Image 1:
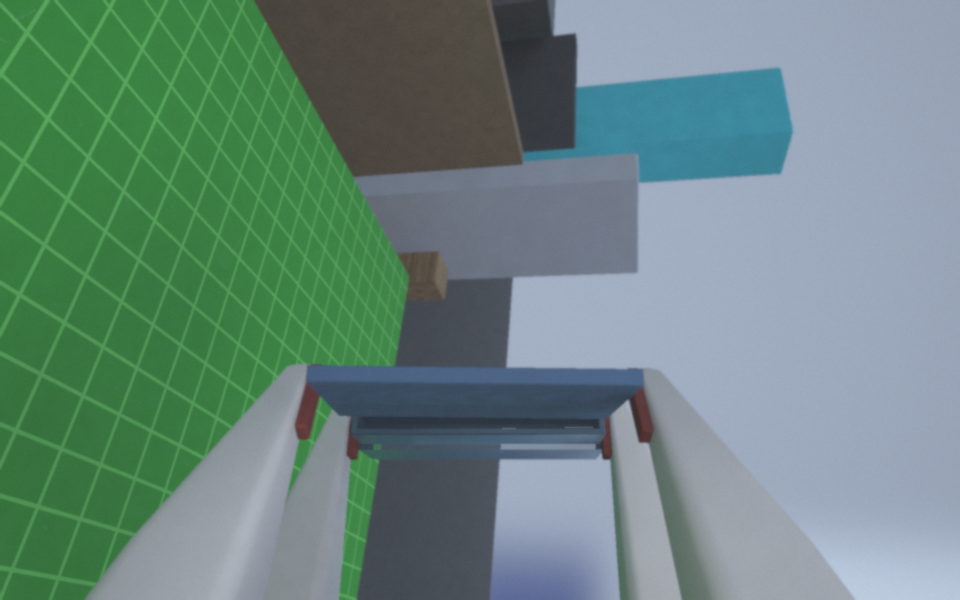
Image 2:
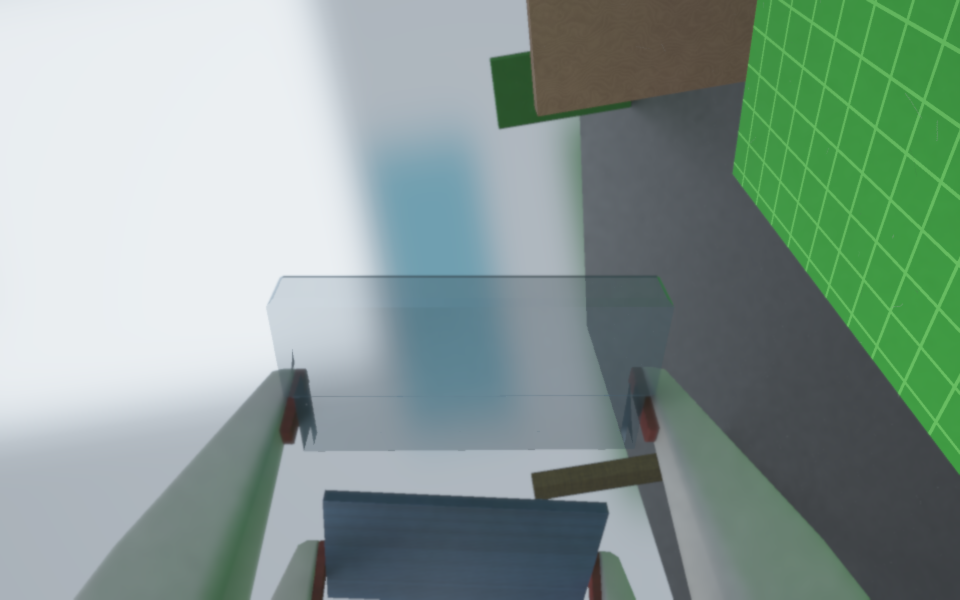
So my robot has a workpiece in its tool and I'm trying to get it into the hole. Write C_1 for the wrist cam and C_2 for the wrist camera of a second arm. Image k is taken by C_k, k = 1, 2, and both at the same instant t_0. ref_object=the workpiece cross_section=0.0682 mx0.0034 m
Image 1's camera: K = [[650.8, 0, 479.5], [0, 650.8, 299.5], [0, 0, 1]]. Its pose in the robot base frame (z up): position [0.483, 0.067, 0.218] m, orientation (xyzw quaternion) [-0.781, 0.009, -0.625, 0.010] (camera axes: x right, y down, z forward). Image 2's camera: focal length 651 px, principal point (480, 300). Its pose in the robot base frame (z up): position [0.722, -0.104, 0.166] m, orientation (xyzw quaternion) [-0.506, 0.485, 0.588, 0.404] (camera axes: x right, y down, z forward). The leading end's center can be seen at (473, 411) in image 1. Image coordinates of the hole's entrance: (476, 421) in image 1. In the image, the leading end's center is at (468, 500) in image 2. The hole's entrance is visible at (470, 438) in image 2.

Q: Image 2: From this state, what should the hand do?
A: Tilt the workpiece's back end 4 degrees to the right, pivoting on its leading end. Move the workpiece 1.2 mm away from the viewer. Then push it straight in.
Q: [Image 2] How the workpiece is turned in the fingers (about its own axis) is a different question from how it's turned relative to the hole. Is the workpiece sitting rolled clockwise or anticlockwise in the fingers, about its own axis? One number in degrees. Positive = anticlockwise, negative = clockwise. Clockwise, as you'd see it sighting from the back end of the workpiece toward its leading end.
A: 0
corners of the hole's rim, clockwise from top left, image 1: (357, 414), (597, 413), (598, 427), (356, 428)
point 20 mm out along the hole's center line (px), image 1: (471, 405)
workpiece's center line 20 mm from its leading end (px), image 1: (474, 394)
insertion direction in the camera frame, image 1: [0.06, 0.37, 0.93]
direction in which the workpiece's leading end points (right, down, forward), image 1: [-0.02, 0.35, 0.94]
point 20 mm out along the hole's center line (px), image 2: (469, 498)
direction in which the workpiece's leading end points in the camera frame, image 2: [0.09, -0.84, -0.53]
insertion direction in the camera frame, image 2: [0.01, -0.84, -0.55]
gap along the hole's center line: 19.4 mm
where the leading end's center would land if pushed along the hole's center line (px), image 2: (468, 442)
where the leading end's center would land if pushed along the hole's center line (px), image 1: (477, 425)
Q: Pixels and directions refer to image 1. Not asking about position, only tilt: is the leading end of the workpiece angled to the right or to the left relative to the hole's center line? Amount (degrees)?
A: 4 degrees left
